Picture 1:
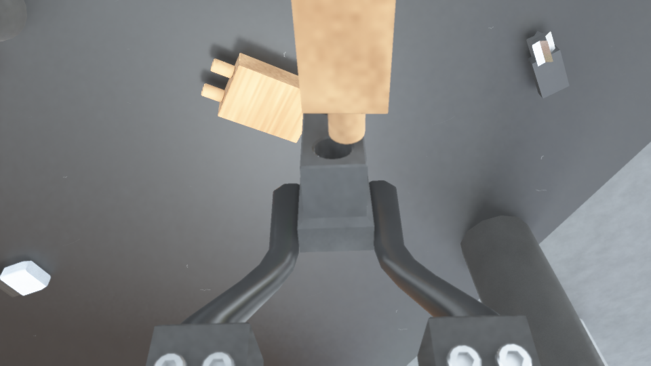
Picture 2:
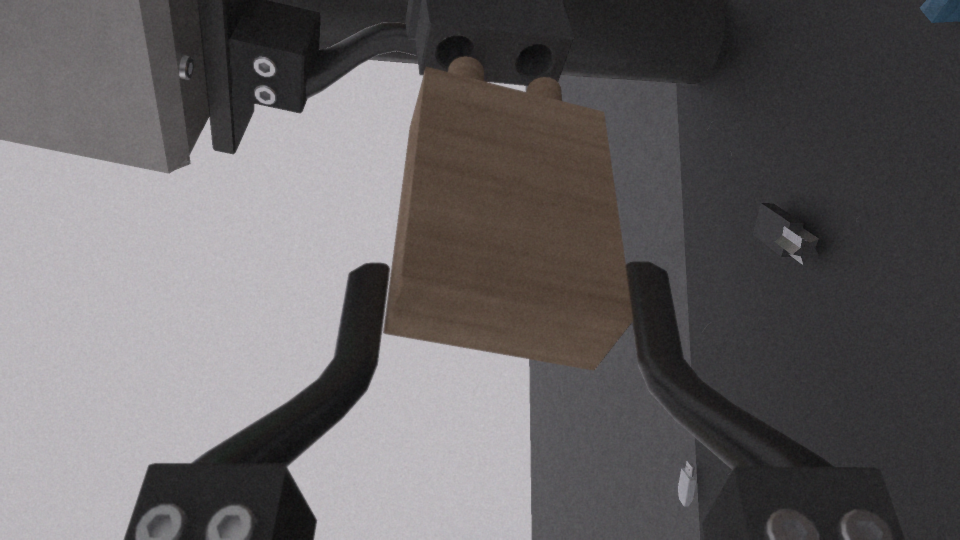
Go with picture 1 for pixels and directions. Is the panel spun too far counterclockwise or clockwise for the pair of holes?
Clockwise

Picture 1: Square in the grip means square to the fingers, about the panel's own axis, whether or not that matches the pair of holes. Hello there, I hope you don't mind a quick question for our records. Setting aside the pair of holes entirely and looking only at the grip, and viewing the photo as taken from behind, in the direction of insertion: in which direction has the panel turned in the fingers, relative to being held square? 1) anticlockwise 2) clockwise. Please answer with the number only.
2

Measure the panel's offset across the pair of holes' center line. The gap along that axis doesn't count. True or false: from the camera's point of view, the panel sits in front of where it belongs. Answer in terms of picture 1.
False

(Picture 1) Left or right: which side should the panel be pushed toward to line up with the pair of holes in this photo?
left

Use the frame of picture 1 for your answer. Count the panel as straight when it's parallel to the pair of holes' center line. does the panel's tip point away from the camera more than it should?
yes
